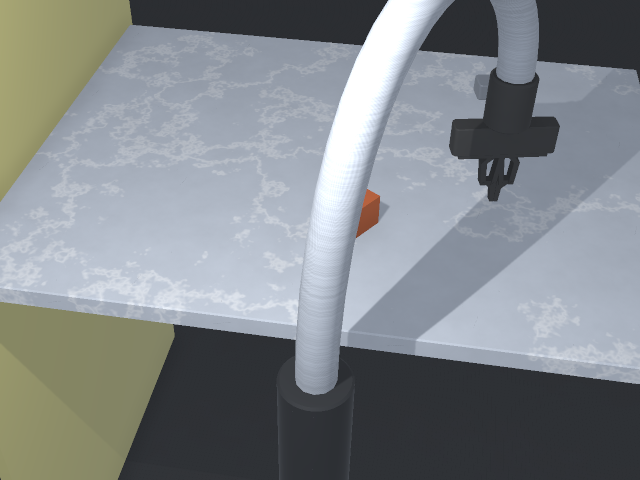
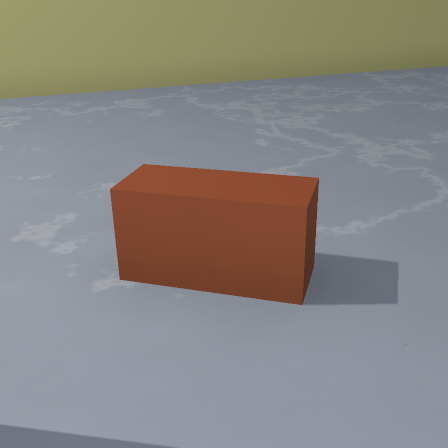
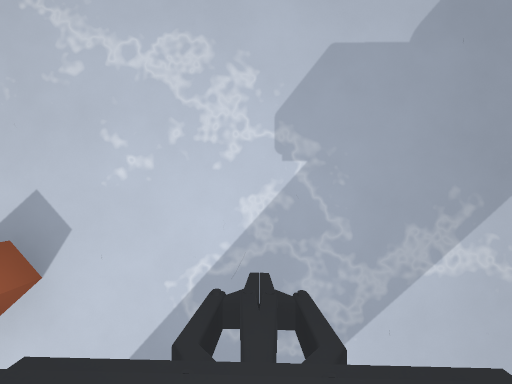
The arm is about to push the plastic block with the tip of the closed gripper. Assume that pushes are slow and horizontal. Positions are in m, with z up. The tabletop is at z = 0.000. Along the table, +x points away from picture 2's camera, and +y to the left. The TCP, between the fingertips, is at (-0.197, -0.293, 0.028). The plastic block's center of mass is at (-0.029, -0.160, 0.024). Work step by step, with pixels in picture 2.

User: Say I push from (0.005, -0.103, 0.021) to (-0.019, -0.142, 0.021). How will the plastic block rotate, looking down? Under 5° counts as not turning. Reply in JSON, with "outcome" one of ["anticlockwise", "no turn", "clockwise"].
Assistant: Center of mass: (217, 229)
Path: (115, 210) to (184, 227)
Looking along the push, its line passes 0.001 m right of the center of mass.
That leaves almost no lever to turn it.
Answer: {"outcome": "no turn"}
